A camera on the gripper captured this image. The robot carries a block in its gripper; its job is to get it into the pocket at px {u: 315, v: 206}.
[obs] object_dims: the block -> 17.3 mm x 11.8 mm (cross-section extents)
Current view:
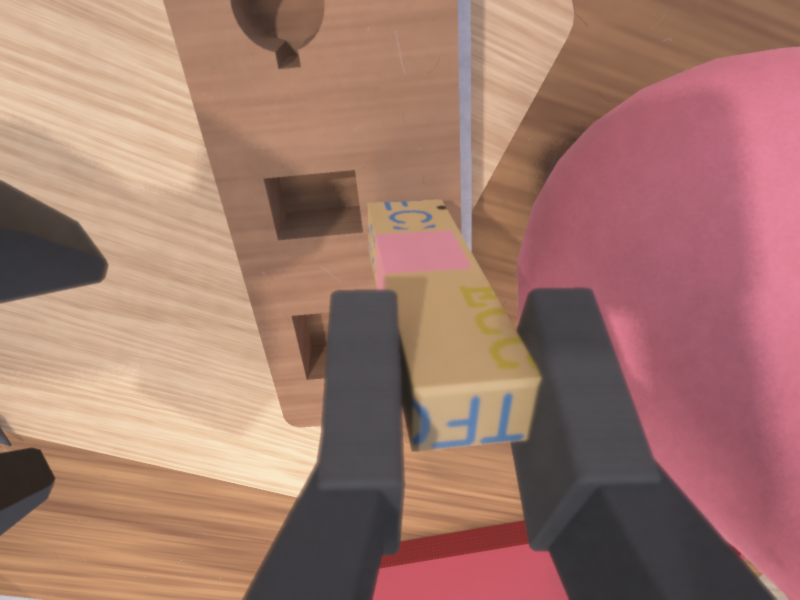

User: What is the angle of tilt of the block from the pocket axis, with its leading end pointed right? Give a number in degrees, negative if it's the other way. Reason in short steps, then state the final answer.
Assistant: Leading end at (403, 223)
50 mm back along its center line: (451, 352)
If it were straight, that would be at (419, 360)
The difference has a component of 31.5 px right
At about 6.22 px/mm, that's 31.5 / 6.22 = 5.1 mm
Its tail end leans asin(5.1 / 50) = 6° that way, so its leading end points left
Final answer: -6

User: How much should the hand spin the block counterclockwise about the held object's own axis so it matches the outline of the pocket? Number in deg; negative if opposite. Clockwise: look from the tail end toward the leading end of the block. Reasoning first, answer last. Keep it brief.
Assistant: Across its leading end, its midline runs from (371, 224) to (435, 221)
Matched to the pocket, that would run from (371, 227) to (435, 218)
So it's rolled about 5° clockwise
Final answer: 5

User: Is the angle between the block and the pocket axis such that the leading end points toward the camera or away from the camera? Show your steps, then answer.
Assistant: Leading end at (403, 223)
50 mm back along its center line: (451, 352)
If it were straight, that would be at (419, 360)
The difference has a component of 8.2 px toward the camera
At about 4.89 px/mm, that's 8.2 / 4.89 = 1.7 mm
Its tail end leans asin(1.7 / 50) = 2° that way, so its leading end points away from the camera
Final answer: away
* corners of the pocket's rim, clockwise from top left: (263, 178), (354, 169), (363, 232), (277, 240)
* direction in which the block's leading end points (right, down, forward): [-0.14, -0.53, 0.84]
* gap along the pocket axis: 10.1 mm
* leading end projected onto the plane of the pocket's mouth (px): (401, 205)
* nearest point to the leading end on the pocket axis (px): (311, 223)
